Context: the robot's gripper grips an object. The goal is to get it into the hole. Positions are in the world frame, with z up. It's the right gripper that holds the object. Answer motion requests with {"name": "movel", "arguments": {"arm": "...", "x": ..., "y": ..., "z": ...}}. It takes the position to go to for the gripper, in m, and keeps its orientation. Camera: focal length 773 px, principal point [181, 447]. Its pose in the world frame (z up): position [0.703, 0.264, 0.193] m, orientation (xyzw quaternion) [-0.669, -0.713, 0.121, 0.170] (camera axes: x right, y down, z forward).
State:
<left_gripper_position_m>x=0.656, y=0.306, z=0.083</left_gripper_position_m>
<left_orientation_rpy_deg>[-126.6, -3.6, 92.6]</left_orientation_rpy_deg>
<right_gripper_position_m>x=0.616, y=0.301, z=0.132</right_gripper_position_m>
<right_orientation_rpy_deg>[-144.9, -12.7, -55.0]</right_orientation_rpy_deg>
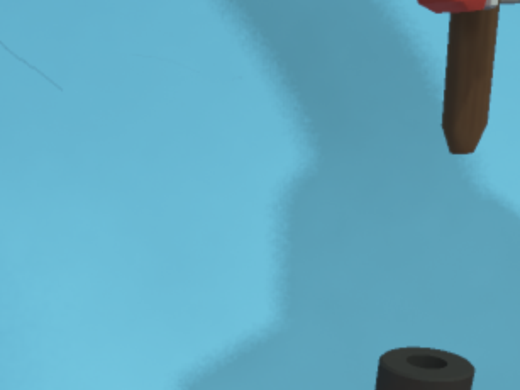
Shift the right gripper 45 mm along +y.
{"name": "movel", "arguments": {"arm": "right", "x": 0.616, "y": 0.346, "z": 0.132}}
